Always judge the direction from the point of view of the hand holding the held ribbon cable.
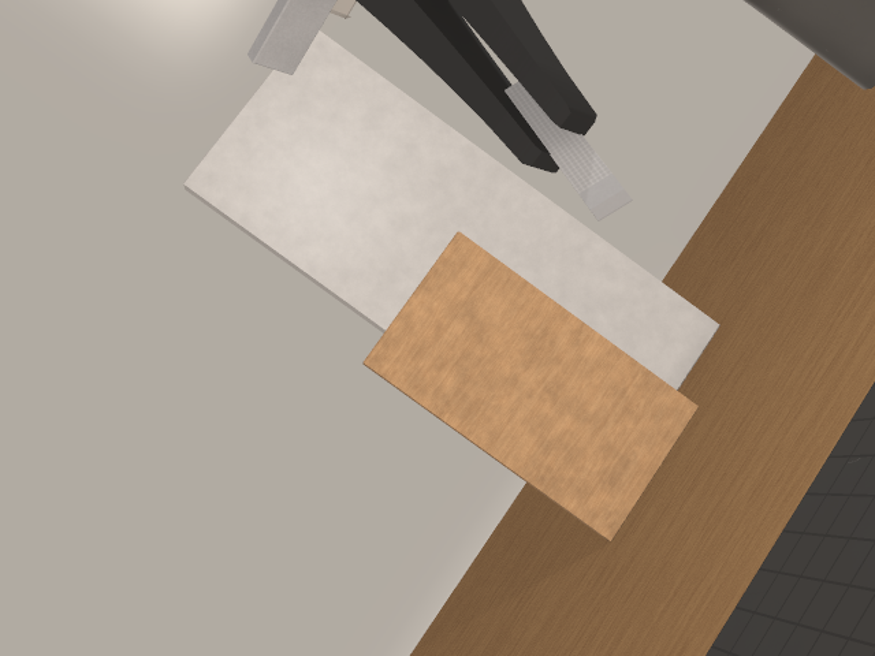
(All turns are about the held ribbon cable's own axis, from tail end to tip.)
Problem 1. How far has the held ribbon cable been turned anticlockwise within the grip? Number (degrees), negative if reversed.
31

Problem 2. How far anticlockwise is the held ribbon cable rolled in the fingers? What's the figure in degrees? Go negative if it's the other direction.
31
